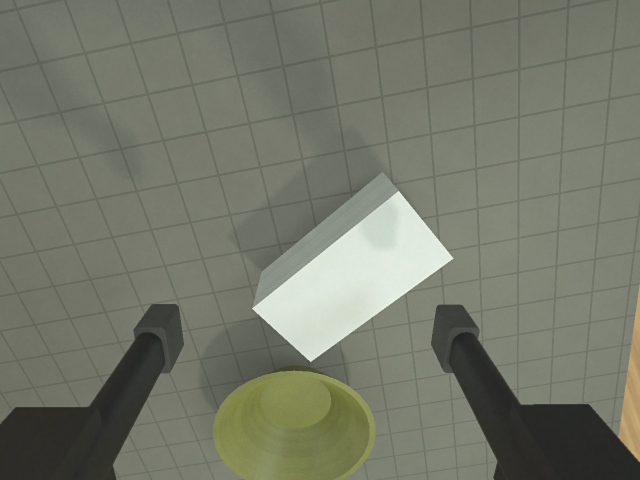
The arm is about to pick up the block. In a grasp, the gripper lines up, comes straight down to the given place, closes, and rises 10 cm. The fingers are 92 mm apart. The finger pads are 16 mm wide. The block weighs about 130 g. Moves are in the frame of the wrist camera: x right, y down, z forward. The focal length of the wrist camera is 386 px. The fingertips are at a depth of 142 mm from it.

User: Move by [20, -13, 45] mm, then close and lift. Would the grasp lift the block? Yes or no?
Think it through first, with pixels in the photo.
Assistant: Open fingertips: [257, 277] and [448, 277]
Their height above the table: 33 mm
Way in: clear.
The fingers overlap it by 6 mm from their tips.
Width at the pads: 79 mm
Once gripped, the pads press on it about 15° from head-on.
Weight: about 130 g
Center of mass: [347, 265], 1 mm horizontally from the middle of where it's gripped
The pads can hold that.
Answer: Yes

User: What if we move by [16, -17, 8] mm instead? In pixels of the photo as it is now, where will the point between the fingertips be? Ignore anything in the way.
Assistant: [349, 276]

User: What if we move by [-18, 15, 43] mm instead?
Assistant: [273, 336]

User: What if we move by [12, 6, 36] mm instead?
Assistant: [337, 321]

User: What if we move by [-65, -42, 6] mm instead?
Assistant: [138, 212]

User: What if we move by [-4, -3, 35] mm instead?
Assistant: [302, 302]

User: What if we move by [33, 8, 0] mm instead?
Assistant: [399, 346]
